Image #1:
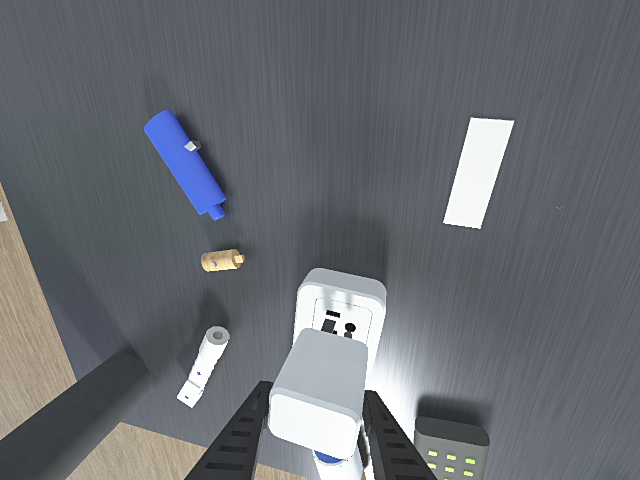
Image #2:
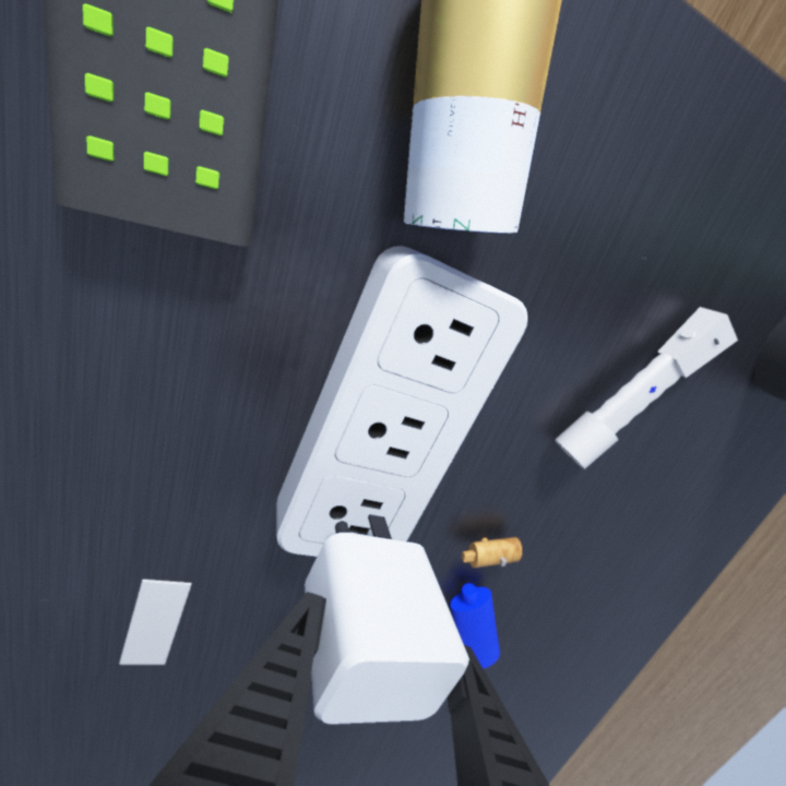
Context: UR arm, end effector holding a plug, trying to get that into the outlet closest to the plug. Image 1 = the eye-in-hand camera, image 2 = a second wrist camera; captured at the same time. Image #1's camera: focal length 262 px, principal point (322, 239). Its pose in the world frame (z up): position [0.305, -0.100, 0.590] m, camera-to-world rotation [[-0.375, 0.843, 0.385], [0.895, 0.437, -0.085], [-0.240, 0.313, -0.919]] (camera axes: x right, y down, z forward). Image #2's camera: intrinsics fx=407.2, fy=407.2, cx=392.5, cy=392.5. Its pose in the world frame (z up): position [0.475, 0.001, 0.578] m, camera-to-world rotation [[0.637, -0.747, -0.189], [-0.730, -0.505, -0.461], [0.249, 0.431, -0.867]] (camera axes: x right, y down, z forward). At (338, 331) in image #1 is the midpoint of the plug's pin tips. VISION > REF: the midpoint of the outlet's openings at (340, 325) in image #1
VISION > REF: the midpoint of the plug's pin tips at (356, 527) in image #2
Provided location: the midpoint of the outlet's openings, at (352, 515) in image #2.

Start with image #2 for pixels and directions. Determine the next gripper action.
It's lined up and straight, so push it straight in.
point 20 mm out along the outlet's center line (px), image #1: (333, 348)
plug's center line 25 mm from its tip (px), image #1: (328, 364)
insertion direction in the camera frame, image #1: [0.24, -0.31, 0.92]
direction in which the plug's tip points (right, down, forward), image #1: [0.24, -0.31, 0.92]
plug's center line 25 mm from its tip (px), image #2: (370, 585)
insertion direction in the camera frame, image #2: [-0.25, -0.43, 0.87]
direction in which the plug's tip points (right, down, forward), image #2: [-0.25, -0.43, 0.87]
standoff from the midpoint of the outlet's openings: 6.3 mm
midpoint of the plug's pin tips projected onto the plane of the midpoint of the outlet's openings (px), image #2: (353, 515)
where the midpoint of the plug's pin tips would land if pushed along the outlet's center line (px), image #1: (340, 324)
